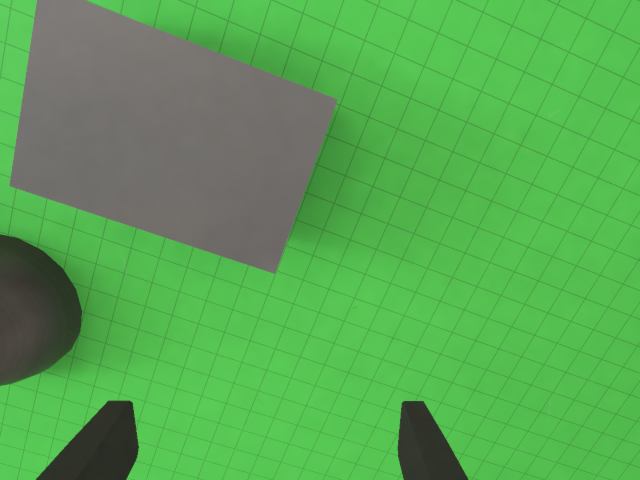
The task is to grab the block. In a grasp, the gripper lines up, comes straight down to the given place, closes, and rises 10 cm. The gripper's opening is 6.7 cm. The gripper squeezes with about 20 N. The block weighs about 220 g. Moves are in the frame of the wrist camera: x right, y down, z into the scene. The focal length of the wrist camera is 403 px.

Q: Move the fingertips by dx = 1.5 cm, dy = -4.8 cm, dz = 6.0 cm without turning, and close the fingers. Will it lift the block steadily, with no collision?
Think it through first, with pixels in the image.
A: Open fingertips: [240, 237] and [407, 239]
Their height above the table: 2.0 cm
Way in: a finger hits the block at [229, 258].
Answer: No
